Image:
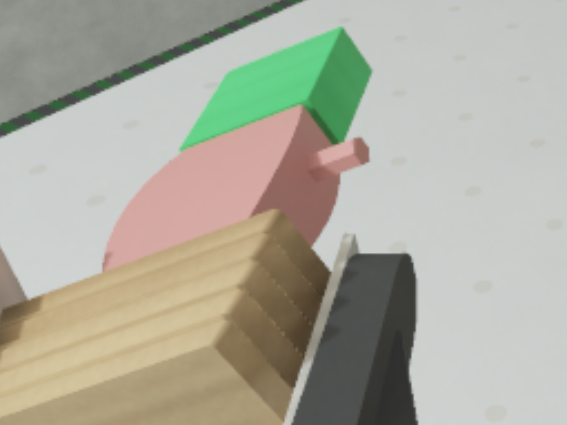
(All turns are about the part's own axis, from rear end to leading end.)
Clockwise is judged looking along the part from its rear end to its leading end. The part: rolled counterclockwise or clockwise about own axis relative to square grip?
Counterclockwise

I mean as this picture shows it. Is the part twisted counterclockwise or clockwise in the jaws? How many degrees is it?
Counterclockwise, 23°

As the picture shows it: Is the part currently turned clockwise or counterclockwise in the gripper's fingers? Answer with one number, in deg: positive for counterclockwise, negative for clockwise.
23

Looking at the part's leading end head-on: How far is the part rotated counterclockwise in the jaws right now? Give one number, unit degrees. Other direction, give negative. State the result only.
-23
